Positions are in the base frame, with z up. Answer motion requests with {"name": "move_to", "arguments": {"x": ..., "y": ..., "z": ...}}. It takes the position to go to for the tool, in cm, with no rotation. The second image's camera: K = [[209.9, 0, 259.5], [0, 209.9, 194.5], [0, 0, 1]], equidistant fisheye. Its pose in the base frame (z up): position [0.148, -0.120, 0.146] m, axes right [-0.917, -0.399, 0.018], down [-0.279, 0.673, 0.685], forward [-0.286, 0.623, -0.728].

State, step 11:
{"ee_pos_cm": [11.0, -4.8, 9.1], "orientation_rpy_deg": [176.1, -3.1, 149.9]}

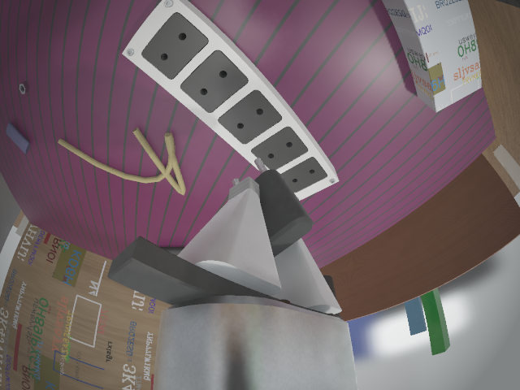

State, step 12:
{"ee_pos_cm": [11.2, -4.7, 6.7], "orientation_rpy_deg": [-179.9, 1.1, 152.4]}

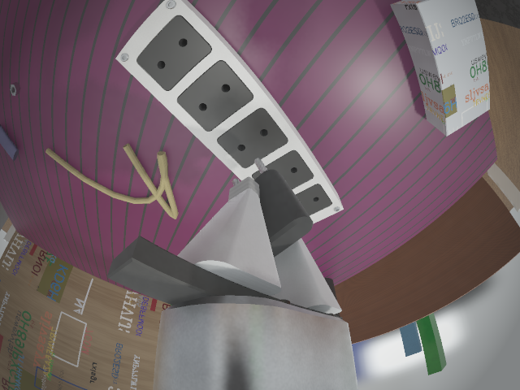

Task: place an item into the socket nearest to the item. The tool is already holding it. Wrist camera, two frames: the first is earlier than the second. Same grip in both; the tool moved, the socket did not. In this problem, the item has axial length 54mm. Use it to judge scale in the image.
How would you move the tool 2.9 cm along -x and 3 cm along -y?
{"name": "move_to", "arguments": {"x": 8.3, "y": -7.7, "z": 6.7}}
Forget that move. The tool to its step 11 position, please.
{"name": "move_to", "arguments": {"x": 11.0, "y": -4.8, "z": 9.1}}
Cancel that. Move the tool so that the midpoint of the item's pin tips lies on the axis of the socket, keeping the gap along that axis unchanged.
{"name": "move_to", "arguments": {"x": 11.2, "y": -5.7, "z": 6.7}}
